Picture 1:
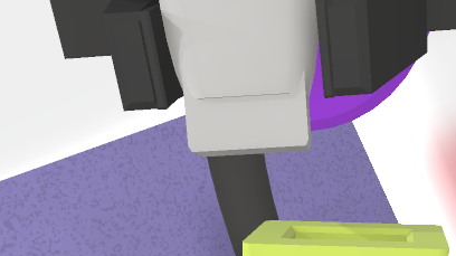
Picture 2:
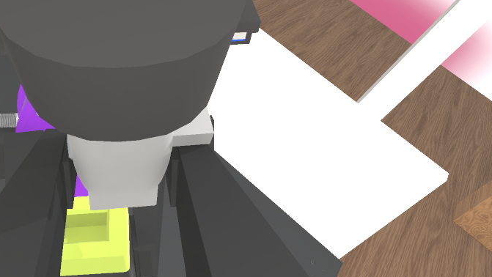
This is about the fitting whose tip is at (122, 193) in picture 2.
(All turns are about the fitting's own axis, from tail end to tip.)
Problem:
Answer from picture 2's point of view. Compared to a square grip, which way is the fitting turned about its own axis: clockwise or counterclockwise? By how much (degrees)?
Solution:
counterclockwise, 4 degrees
